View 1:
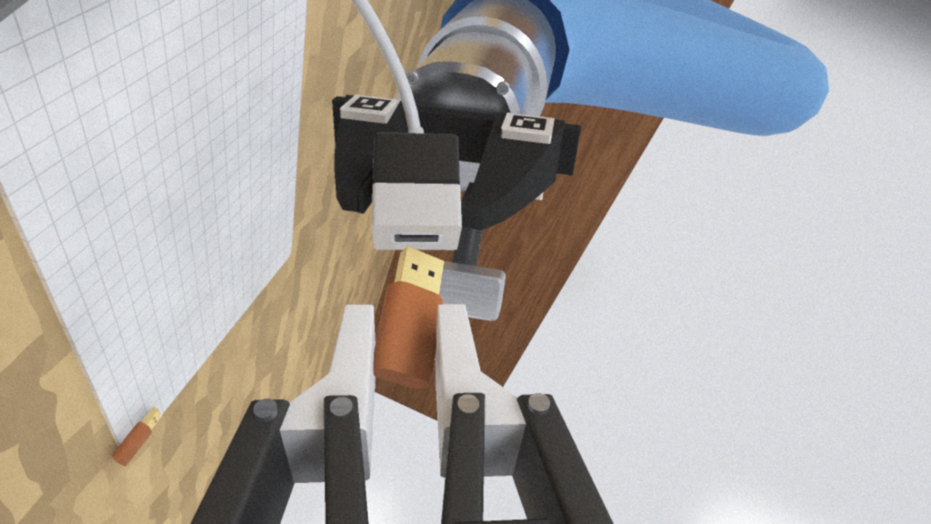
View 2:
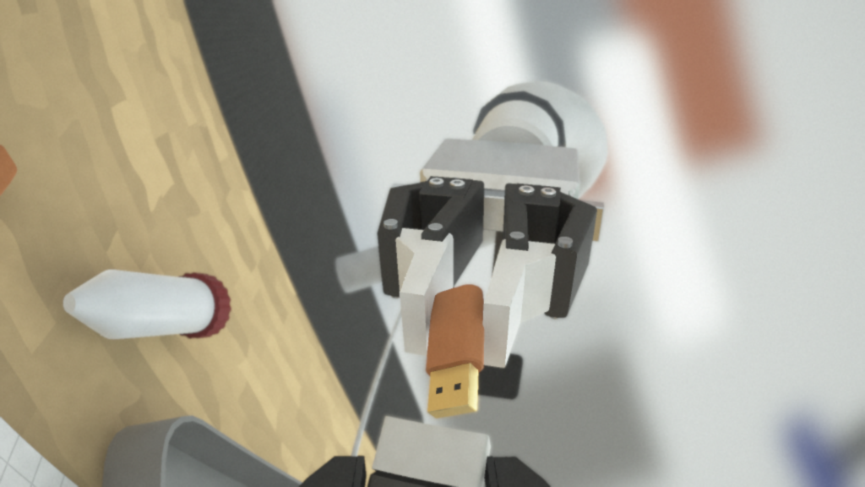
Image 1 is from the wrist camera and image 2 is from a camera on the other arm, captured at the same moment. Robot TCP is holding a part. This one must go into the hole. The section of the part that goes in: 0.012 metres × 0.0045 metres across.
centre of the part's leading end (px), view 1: (422, 256)
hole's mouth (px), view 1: (416, 238)
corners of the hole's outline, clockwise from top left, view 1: (394, 234), (439, 234), (438, 241), (394, 241)
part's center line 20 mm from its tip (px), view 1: (411, 319)
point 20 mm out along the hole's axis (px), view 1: (416, 304)
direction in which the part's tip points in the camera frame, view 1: [0.11, -0.84, 0.52]
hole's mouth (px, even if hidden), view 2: (440, 433)
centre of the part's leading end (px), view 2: (451, 412)
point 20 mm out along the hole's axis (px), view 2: (456, 358)
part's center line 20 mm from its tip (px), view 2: (455, 344)
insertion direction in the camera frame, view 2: [-0.21, 0.83, -0.52]
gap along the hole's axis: 6 mm
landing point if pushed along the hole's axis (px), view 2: (446, 434)
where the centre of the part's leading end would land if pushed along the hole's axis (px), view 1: (422, 238)
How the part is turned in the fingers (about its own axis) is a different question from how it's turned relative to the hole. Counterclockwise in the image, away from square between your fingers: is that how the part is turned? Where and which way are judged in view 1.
No
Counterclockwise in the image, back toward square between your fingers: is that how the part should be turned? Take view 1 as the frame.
Yes
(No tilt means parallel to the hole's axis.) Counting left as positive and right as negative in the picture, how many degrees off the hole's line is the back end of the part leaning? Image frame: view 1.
9°
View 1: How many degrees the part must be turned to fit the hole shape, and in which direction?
25° counterclockwise
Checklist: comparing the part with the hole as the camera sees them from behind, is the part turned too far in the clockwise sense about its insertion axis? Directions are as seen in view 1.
Yes
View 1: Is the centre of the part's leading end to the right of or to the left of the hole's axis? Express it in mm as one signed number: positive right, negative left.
2
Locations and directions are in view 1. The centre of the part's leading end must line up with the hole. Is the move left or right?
left
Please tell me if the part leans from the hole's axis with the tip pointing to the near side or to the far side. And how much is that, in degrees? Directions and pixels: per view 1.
10° to the far side
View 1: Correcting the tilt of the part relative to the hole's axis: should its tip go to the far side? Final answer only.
no
